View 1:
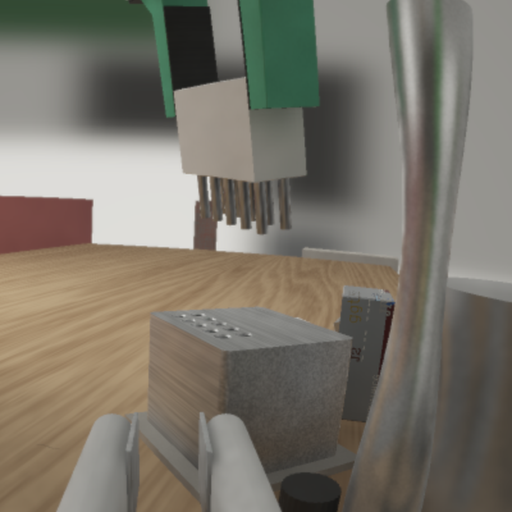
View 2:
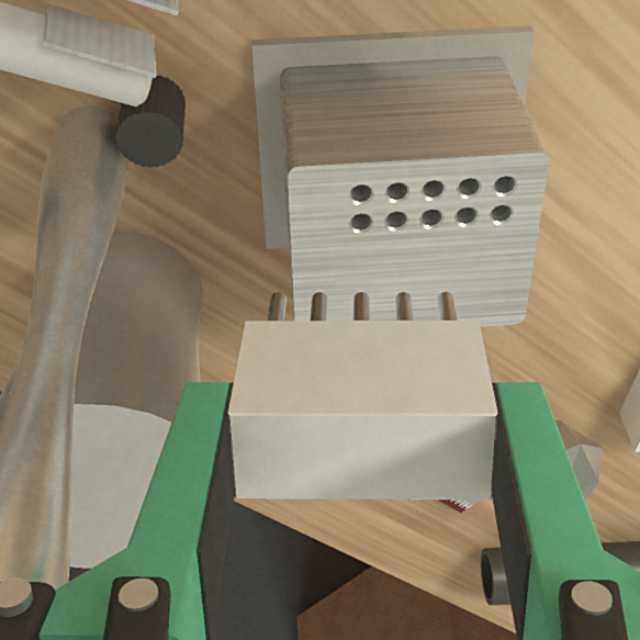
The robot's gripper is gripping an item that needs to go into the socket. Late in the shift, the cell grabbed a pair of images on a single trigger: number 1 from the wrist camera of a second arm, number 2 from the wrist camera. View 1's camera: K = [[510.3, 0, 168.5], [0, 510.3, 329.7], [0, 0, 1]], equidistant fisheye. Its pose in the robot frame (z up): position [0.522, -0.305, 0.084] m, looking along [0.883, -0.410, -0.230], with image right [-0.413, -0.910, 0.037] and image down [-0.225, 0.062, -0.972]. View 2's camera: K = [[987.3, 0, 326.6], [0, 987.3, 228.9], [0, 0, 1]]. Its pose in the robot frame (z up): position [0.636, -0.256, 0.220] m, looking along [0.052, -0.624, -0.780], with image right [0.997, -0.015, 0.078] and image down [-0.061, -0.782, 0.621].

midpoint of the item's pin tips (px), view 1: (242, 222)
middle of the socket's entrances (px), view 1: (209, 324)
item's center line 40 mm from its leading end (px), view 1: (231, 88)
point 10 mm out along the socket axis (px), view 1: (210, 295)
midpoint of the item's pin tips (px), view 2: (361, 316)
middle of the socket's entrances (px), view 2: (432, 204)
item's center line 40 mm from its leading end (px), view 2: (362, 451)
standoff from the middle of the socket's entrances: 36 mm
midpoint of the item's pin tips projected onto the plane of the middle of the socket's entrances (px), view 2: (344, 205)
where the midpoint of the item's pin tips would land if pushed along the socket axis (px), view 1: (235, 338)

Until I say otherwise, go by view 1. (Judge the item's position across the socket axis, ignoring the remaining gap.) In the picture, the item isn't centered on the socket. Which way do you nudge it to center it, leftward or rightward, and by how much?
Leftward, 9 mm

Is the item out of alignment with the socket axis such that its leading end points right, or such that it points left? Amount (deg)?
right, 7.0°

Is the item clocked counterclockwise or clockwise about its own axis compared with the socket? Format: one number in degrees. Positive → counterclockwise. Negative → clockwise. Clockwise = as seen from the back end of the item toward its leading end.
0.0

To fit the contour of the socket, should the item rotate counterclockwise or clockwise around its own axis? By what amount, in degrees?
0.0°

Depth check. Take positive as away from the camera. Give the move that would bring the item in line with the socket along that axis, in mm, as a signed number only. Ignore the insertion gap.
+18

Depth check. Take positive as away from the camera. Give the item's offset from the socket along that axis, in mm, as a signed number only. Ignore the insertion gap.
-18

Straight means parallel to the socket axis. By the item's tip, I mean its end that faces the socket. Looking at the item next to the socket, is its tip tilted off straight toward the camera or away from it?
Its tip is tilted off away from the camera.

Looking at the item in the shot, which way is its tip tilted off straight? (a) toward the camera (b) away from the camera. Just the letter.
b

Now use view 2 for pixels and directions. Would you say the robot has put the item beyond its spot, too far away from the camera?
No

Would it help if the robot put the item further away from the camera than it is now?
Yes
